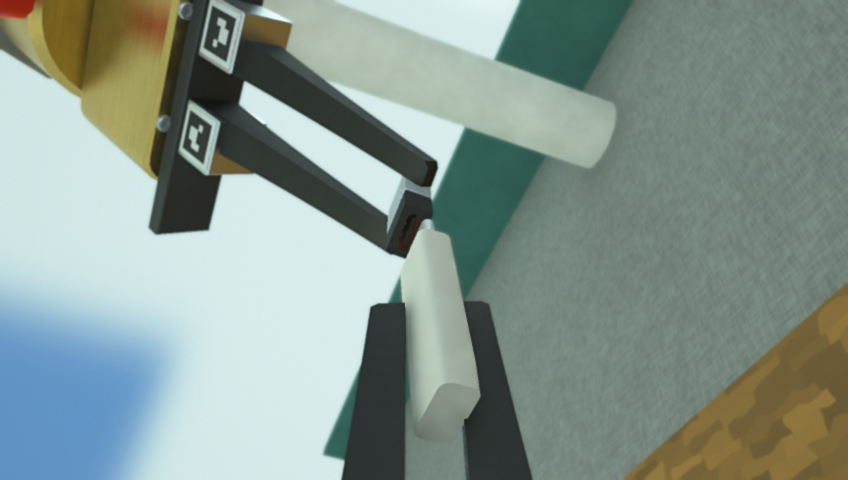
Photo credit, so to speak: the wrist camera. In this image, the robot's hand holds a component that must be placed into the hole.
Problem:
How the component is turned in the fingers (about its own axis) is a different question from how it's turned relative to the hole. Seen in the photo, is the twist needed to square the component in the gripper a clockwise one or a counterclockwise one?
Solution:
It's a counterclockwise twist.

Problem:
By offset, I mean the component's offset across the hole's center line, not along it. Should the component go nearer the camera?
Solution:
No

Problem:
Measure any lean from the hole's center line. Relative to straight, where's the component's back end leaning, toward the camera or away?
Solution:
It's leaning away from the camera.

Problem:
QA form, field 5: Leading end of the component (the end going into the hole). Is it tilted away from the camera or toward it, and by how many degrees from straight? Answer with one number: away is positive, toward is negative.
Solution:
-7.4°

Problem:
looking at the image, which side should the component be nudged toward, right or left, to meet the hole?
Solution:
left

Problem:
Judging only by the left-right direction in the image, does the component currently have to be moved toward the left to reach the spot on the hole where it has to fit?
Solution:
Yes

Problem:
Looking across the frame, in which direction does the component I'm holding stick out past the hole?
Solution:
To the right.

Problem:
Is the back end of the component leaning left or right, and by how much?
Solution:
Right, 3.1°

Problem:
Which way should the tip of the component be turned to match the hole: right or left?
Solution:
Right

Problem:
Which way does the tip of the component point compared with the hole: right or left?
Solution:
Left
